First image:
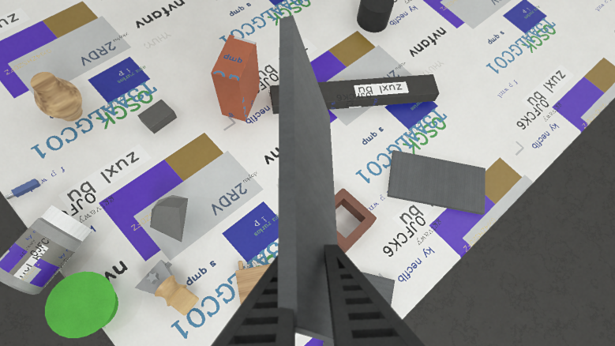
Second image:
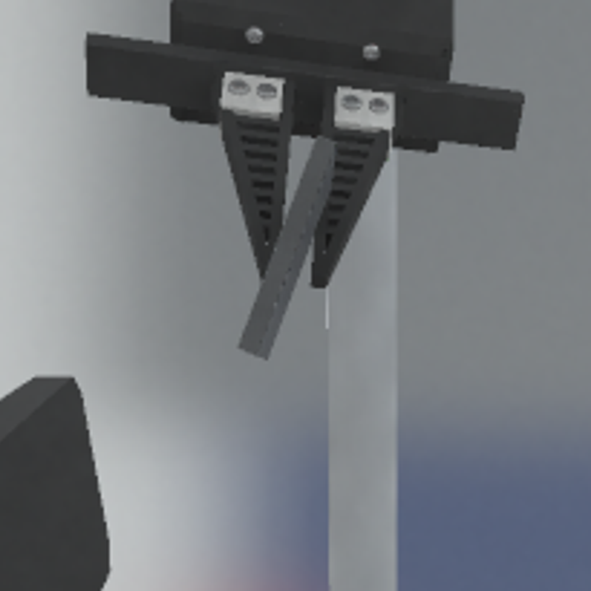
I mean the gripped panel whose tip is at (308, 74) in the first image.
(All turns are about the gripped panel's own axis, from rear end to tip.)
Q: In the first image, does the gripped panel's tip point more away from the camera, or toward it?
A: Away
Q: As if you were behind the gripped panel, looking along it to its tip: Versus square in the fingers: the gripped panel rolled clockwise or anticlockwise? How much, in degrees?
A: 15.6° anticlockwise
